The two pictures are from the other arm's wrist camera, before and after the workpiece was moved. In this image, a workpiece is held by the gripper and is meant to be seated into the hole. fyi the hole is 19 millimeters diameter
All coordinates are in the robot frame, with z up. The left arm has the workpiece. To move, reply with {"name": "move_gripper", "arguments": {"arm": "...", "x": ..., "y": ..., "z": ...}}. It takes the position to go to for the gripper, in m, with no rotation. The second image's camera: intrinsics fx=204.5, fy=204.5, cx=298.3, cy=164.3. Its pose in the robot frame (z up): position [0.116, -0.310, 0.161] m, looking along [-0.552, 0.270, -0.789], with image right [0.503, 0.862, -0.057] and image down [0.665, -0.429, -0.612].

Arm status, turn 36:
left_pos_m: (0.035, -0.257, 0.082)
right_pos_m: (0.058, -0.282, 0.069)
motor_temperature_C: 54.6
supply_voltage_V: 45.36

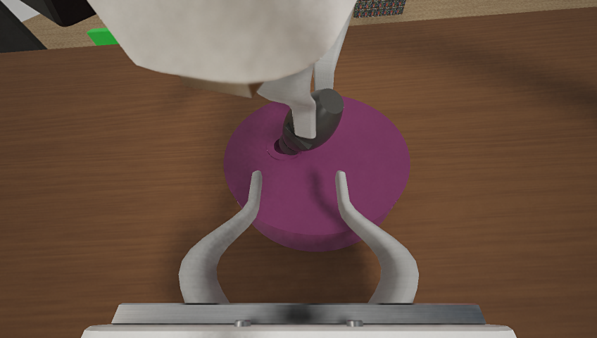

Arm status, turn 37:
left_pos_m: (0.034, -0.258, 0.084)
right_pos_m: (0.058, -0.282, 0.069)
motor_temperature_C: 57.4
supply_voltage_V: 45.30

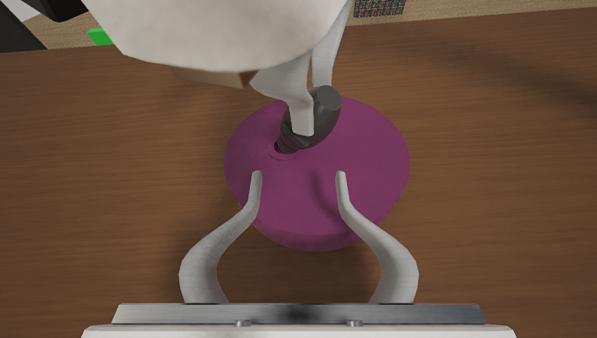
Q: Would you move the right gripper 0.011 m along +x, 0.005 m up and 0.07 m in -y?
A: {"name": "move_gripper", "arguments": {"arm": "right", "x": 0.069, "y": -0.352, "z": 0.074}}
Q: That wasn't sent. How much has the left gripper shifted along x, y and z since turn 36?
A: (-0.001, -0.001, 0.002)
